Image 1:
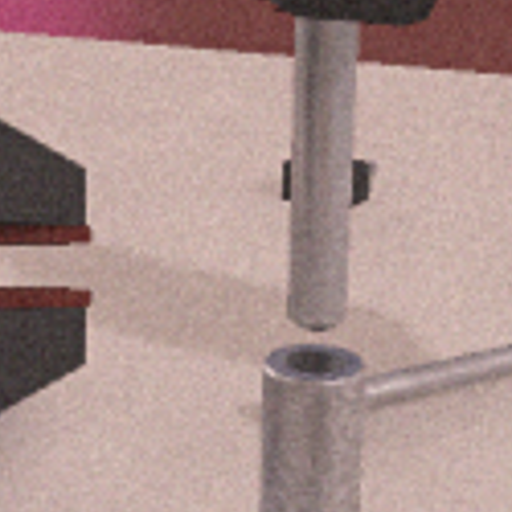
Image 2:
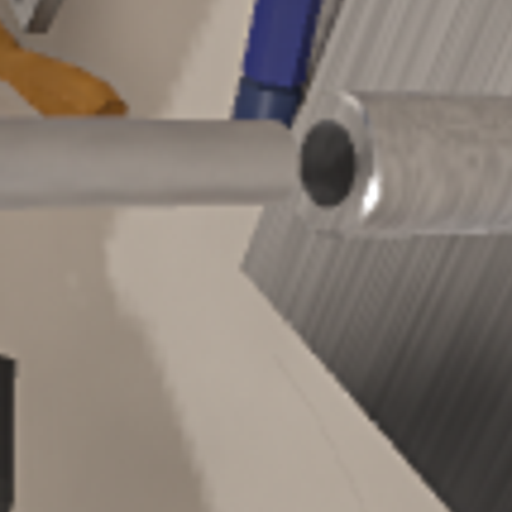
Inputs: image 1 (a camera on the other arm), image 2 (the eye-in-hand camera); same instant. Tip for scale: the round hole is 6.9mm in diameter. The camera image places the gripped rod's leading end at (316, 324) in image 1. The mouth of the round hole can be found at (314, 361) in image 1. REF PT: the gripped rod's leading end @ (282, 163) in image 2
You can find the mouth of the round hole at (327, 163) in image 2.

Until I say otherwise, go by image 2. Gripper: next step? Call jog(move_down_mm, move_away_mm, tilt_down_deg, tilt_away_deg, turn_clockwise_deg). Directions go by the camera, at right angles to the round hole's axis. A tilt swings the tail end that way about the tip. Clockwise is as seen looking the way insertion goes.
jog(0.1, 0.1, 0, 0, 0)
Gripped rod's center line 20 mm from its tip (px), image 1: (322, 142)
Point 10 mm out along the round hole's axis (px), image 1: (317, 274)
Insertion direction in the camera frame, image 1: [-0.01, 0.95, 0.31]
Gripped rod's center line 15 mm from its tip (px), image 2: (113, 162)
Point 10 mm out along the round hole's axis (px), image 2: (221, 163)
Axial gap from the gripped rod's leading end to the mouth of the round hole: 4.4 mm
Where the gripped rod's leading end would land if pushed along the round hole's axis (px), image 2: (327, 163)
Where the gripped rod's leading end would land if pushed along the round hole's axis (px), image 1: (315, 361)
